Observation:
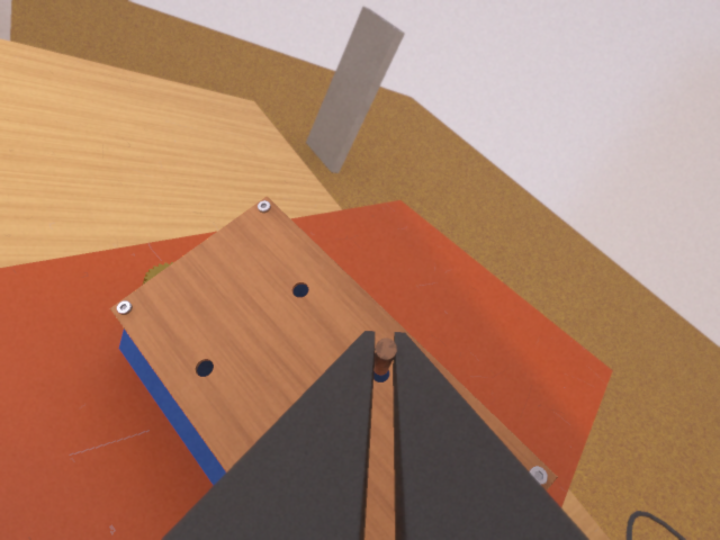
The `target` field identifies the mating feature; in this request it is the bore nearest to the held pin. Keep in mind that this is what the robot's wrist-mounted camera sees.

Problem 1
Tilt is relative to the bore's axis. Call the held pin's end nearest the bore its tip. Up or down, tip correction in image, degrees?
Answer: Down 10°
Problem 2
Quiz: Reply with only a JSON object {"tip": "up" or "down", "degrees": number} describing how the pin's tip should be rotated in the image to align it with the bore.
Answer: {"tip": "down", "degrees": 10}
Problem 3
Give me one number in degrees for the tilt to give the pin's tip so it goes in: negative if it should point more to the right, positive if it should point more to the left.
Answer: -2°
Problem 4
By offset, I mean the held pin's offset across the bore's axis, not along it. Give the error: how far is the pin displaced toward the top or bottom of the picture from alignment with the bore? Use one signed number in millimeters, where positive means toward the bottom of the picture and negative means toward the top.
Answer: +1.2 mm
